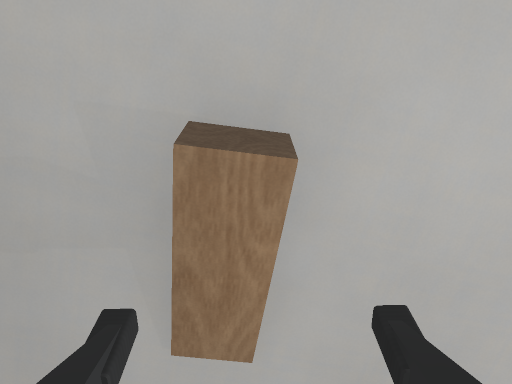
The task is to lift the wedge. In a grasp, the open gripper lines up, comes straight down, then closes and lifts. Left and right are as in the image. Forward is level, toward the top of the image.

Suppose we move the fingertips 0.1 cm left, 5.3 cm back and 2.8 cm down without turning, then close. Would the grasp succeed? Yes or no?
No

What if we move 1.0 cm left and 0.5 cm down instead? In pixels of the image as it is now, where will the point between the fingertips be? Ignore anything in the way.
(222, 307)

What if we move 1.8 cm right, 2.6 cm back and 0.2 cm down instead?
(311, 381)
